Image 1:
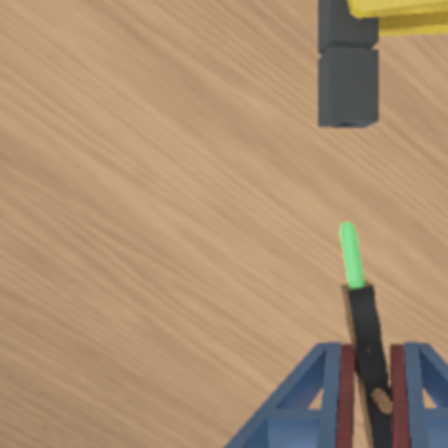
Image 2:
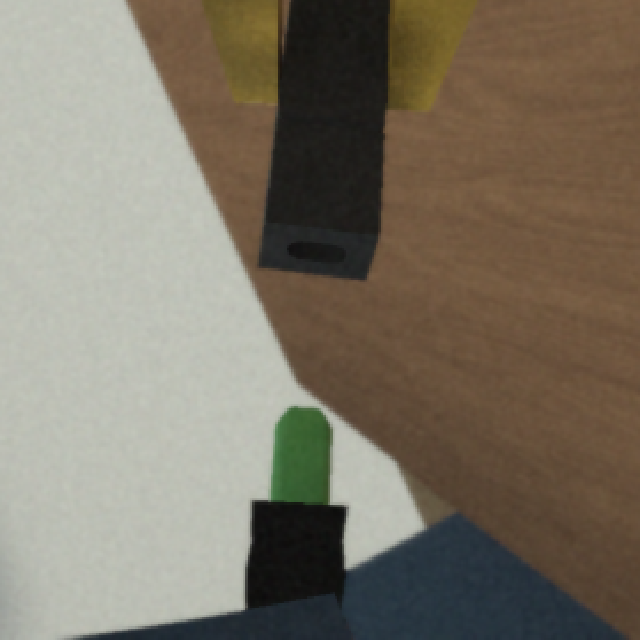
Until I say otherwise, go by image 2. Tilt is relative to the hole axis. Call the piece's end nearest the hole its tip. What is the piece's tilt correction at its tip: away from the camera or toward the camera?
The tip needs 10° toward the camera.
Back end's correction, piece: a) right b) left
b
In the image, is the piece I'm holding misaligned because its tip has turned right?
No
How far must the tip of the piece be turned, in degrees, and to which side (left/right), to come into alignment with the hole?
2 degrees, right
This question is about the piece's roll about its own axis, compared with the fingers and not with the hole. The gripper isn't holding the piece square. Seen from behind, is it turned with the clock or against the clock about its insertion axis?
It's turned with the clock.
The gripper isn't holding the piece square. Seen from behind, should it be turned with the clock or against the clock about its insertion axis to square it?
It should be turned against the clock.
